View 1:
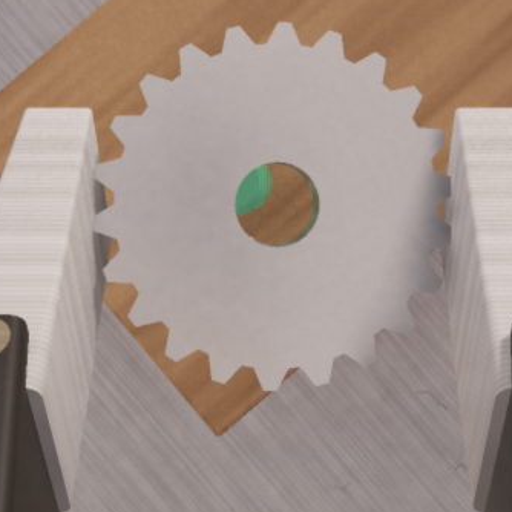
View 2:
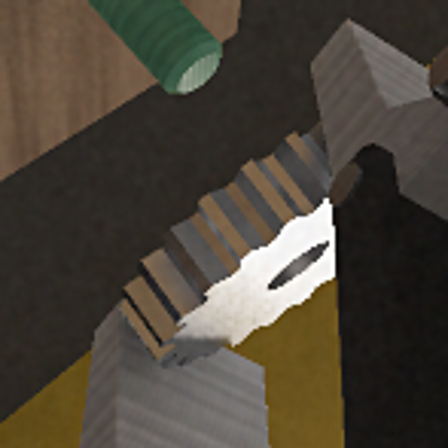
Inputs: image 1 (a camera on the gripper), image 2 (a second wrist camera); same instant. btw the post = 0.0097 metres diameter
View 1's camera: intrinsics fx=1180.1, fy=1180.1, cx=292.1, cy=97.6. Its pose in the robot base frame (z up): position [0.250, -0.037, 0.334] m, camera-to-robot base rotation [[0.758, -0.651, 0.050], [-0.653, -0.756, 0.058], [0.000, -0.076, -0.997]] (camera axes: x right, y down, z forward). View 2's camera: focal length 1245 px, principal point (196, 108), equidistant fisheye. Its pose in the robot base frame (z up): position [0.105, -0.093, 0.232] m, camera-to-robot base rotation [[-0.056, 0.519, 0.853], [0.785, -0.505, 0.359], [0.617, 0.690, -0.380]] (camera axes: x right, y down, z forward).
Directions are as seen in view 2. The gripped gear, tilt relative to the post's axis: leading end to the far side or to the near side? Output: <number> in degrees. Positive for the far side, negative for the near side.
-2

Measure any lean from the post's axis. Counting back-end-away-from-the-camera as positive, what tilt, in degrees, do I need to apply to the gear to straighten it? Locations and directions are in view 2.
-2 degrees

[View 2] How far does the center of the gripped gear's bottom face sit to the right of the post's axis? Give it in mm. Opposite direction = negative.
-7

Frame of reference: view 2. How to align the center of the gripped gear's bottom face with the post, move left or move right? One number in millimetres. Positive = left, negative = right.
-7

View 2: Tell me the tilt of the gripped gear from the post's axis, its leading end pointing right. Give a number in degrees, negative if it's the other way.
4
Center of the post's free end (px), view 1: (234, 181)
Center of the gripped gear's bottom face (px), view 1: (273, 203)
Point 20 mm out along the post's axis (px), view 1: (226, 180)
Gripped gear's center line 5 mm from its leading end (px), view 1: (275, 204)
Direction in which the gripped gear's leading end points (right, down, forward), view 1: [-0.07, 0.08, 0.99]
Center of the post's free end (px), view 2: (199, 73)
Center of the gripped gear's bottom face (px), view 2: (259, 215)
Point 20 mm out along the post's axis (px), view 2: (295, 179)
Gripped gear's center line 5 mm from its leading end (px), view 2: (282, 245)
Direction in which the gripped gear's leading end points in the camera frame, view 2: [-0.57, -0.74, 0.35]
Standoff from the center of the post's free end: 20 mm
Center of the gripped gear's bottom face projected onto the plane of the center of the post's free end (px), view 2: (163, 106)
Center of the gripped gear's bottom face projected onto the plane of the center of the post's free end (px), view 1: (275, 201)

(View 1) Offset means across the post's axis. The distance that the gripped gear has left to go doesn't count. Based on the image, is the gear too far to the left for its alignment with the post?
No
